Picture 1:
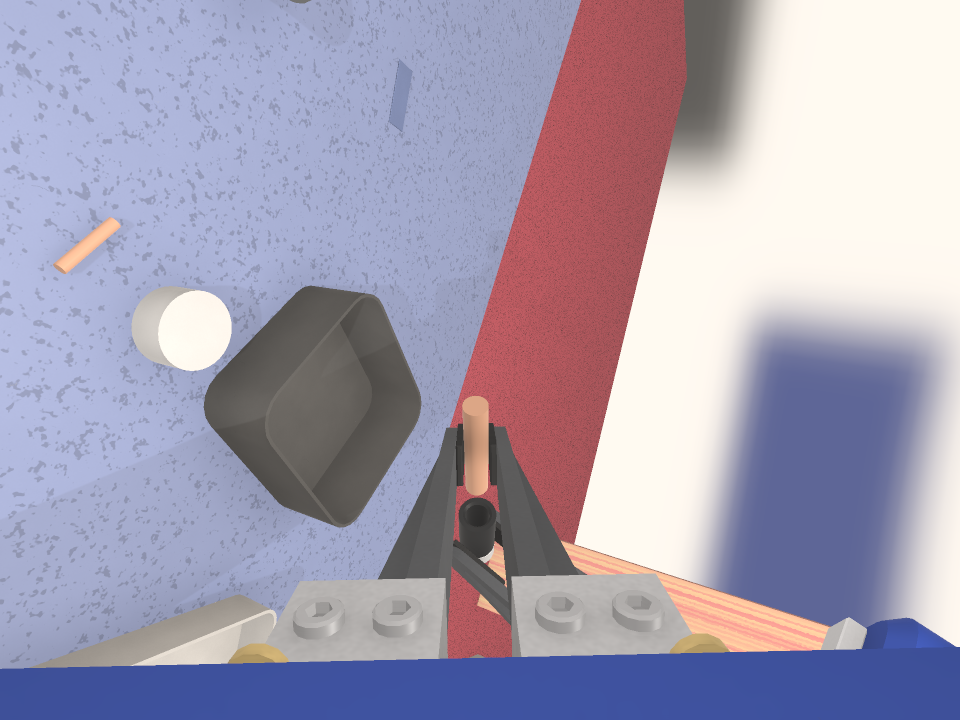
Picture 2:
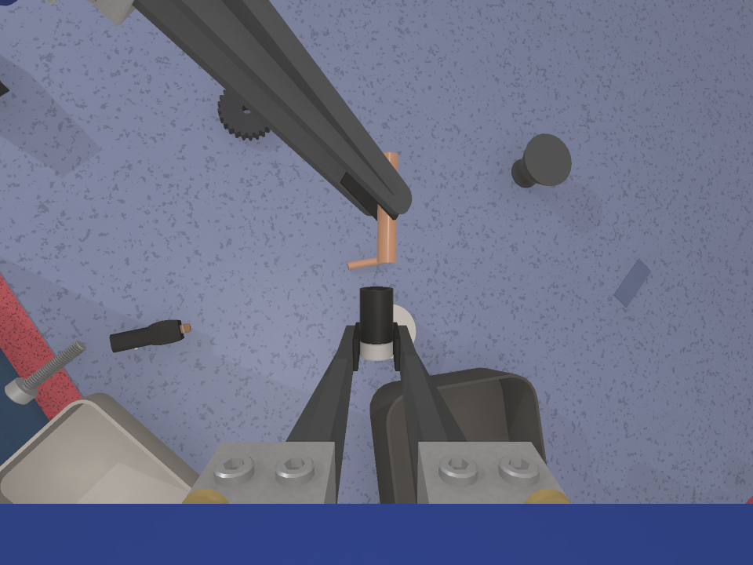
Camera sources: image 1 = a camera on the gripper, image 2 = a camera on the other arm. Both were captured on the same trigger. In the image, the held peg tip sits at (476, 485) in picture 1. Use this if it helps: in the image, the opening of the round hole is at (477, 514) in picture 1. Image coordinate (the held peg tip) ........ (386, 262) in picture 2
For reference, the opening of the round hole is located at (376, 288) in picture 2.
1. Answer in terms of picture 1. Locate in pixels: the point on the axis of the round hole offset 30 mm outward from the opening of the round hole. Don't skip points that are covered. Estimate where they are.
(478, 459)
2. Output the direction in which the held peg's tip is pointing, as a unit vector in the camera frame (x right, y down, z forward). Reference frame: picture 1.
[0.01, 0.71, 0.70]
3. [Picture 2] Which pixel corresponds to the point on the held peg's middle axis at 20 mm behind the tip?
(387, 204)
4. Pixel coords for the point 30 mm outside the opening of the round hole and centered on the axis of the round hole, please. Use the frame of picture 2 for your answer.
(376, 200)
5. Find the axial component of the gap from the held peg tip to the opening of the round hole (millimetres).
8.9
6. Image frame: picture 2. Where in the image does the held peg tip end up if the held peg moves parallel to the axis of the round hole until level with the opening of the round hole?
(386, 287)
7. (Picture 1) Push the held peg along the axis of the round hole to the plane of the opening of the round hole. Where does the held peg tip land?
(476, 500)
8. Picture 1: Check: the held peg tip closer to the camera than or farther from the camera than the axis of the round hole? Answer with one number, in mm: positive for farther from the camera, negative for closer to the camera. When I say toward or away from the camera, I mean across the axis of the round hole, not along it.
+4.7
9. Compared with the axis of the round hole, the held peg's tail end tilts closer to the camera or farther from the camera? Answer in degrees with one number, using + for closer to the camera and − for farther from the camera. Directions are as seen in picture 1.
-2
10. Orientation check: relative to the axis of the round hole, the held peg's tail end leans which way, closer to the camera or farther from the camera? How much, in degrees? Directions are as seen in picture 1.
2° farther
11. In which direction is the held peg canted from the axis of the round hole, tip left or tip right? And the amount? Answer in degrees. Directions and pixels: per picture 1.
1° right
